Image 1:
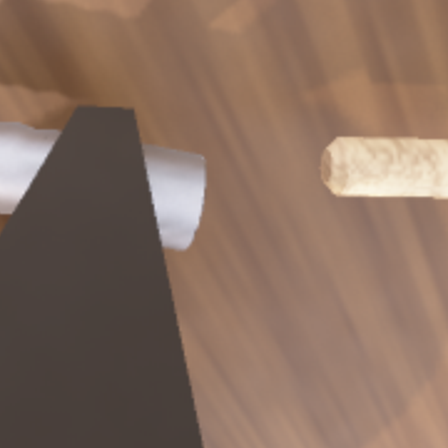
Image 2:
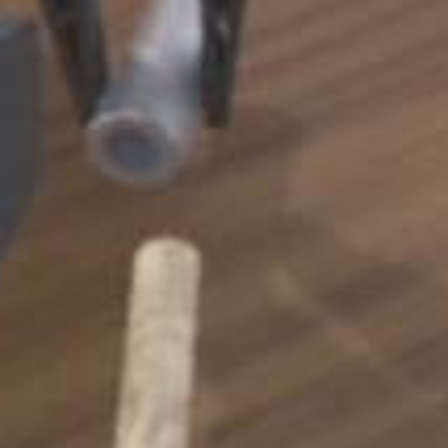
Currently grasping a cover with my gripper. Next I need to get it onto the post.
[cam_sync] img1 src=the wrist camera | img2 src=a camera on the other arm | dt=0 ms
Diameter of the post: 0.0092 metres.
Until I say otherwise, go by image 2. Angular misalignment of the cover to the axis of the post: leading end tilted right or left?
Left
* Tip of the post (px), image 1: [326, 165]
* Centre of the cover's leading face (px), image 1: [192, 202]
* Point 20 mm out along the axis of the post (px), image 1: [199, 163]
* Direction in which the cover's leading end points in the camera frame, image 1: [0.98, 0.18, 0.12]
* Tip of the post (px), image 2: [168, 250]
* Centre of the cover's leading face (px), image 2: [133, 152]
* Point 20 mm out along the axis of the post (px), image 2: [177, 156]
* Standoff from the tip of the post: 21 mm
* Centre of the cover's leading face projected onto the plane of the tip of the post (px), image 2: [121, 249]
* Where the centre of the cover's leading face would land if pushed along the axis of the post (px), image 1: [318, 205]
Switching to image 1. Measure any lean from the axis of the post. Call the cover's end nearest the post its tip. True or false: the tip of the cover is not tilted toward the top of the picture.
True
